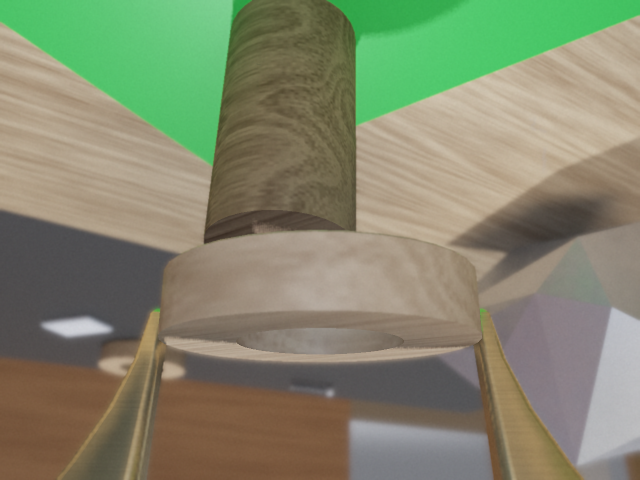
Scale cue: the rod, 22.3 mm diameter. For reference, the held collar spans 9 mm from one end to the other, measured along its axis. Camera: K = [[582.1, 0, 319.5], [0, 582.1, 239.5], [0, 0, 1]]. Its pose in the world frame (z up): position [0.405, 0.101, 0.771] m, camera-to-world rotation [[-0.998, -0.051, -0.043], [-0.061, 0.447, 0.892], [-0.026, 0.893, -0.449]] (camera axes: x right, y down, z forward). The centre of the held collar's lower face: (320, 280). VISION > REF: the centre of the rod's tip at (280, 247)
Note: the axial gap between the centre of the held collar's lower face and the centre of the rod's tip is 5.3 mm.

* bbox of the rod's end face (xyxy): [203, 210, 355, 277]
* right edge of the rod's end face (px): (355, 251)
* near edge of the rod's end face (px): (279, 210)
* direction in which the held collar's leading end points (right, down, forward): [0.00, -0.95, 0.32]
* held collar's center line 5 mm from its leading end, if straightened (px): (319, 314)
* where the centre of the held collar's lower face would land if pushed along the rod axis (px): (320, 246)
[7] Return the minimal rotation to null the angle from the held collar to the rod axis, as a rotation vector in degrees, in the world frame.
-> [8, 2, 0]
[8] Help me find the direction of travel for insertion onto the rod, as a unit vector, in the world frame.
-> [0.00, 0.00, -1.00]
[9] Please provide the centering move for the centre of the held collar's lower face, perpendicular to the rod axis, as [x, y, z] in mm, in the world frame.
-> [5.9, 0.9, 0.0]
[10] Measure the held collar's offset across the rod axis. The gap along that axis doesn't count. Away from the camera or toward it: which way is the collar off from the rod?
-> toward
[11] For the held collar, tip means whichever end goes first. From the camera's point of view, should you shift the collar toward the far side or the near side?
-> The far side
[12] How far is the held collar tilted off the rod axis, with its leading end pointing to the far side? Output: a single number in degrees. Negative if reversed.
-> -8
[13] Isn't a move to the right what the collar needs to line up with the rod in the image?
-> No
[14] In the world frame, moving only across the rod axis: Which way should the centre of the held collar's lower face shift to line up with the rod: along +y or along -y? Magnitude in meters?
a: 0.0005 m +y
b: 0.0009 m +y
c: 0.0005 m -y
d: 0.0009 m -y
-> b
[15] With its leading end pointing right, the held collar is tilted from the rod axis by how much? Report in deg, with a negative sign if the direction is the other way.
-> -2
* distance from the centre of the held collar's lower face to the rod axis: 0.0060 m
